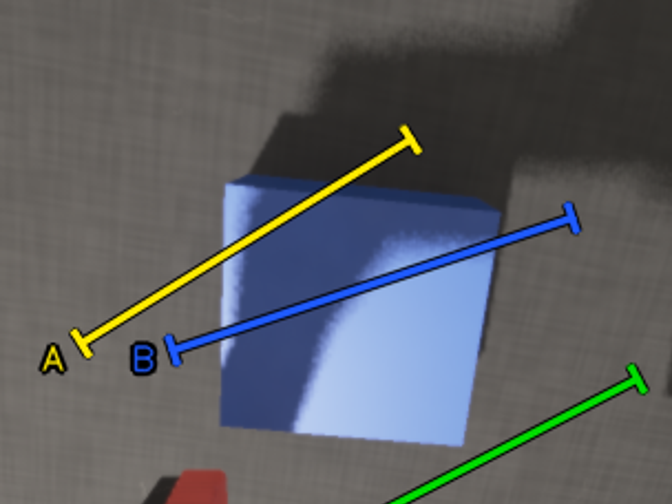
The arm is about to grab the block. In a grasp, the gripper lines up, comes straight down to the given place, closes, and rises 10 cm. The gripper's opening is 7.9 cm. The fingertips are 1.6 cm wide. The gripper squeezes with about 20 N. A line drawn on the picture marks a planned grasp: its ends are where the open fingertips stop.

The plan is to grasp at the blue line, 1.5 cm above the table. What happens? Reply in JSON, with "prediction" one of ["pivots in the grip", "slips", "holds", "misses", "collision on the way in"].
{"prediction": "holds"}
